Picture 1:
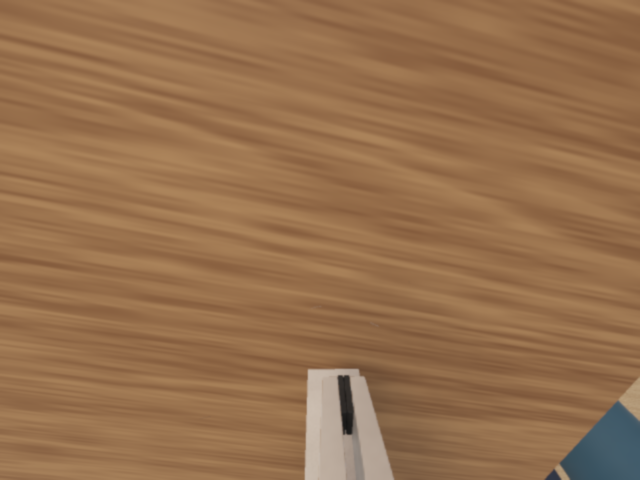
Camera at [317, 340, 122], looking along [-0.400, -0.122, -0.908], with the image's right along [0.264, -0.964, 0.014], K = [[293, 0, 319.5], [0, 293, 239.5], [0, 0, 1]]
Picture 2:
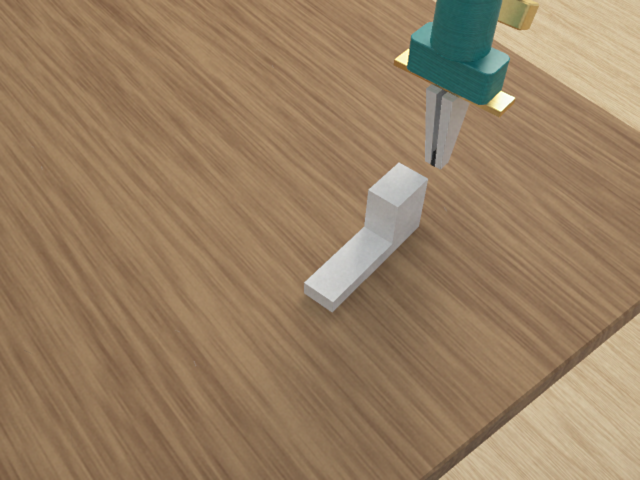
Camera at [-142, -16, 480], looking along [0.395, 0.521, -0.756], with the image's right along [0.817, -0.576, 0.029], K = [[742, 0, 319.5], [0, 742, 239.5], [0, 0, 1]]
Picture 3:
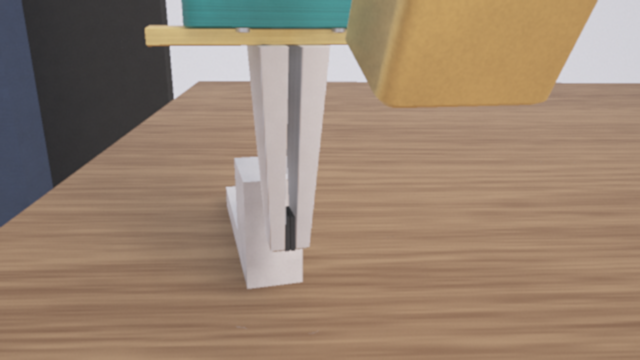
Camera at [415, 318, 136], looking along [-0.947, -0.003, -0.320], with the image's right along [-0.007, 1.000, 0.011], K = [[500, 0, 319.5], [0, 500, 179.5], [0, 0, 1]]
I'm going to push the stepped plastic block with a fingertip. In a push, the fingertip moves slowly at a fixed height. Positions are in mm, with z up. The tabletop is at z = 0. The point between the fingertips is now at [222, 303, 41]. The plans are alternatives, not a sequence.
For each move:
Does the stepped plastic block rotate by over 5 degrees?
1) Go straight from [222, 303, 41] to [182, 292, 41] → No
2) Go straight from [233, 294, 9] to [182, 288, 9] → No
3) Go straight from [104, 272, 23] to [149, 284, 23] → No
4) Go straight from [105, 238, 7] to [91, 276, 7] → Yes
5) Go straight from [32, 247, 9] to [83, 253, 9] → No
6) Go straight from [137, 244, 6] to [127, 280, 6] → Yes
